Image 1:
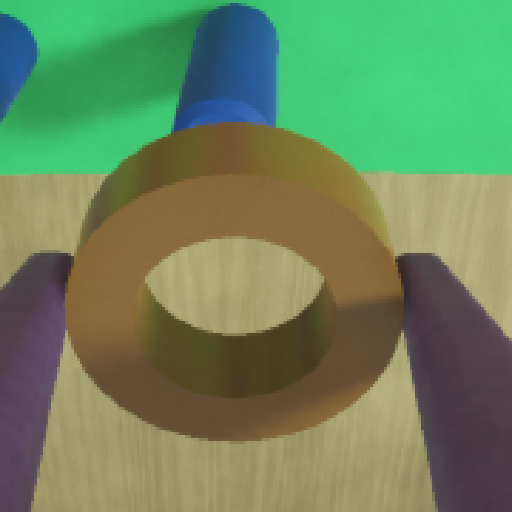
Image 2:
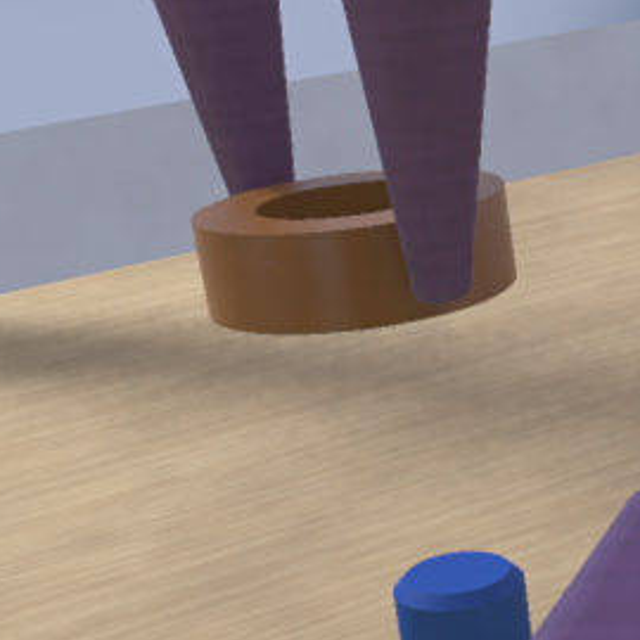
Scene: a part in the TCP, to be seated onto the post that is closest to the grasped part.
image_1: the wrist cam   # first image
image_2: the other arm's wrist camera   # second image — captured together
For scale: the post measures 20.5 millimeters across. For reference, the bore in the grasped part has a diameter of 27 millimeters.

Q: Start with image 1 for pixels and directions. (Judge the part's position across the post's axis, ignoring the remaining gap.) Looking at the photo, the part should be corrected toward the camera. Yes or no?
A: No

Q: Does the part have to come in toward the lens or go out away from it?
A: out

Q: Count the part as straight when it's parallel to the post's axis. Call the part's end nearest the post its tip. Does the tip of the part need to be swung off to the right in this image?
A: Yes.

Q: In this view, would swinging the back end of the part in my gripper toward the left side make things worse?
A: No

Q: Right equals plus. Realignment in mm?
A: -4.1 mm

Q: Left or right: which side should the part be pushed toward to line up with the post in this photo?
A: left

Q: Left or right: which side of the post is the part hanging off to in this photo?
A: right
